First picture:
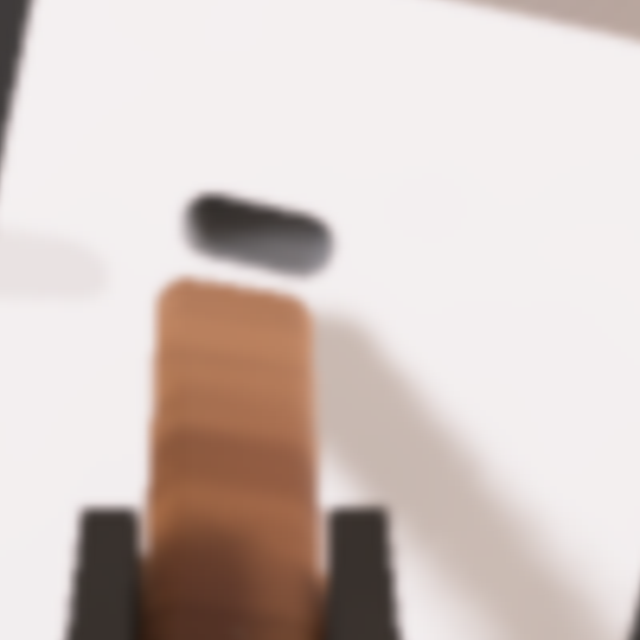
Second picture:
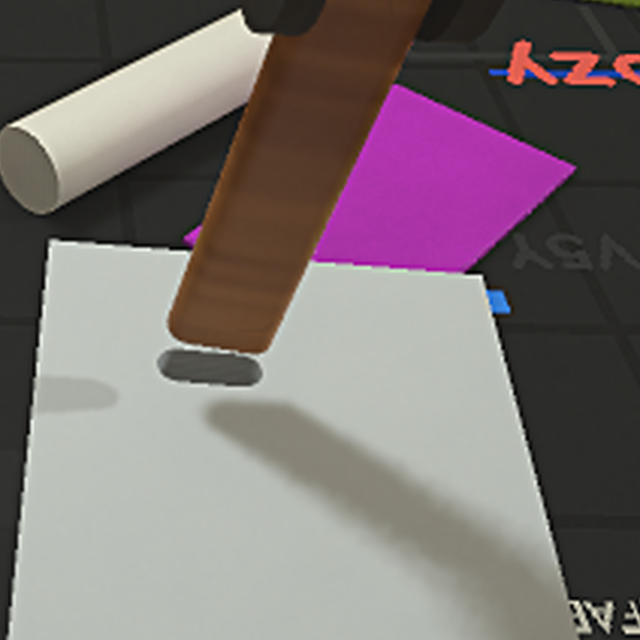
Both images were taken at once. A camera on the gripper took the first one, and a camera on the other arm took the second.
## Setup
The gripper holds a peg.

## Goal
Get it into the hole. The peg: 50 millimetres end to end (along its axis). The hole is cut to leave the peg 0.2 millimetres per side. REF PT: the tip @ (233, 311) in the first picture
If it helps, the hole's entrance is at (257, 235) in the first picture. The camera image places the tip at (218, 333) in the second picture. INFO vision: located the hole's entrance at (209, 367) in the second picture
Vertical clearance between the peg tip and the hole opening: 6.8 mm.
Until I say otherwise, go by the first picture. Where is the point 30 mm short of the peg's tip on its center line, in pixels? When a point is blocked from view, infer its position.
(233, 569)
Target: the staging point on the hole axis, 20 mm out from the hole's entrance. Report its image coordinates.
(220, 314)
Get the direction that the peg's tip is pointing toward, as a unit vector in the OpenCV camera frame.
[0.00, -0.45, 0.89]
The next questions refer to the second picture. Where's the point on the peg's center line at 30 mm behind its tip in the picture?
(327, 72)
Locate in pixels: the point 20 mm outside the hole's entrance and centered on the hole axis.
(236, 183)
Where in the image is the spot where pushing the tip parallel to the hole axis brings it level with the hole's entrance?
(209, 392)
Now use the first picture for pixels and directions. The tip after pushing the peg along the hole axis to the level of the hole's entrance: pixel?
(245, 285)
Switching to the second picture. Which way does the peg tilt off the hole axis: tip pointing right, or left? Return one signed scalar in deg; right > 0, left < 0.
-9
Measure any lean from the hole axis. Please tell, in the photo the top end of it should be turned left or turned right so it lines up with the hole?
left
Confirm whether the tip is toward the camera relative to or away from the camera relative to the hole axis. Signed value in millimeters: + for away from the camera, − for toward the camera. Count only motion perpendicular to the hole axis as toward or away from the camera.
-2.9
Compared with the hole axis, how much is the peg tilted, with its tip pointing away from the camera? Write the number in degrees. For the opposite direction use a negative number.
+9
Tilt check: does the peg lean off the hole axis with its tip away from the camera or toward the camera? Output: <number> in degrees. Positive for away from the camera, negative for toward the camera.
+9
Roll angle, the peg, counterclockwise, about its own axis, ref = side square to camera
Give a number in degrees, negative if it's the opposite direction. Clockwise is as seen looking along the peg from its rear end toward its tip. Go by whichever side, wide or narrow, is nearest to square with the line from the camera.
+19
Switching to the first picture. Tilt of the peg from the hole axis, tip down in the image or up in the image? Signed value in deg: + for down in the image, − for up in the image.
-11
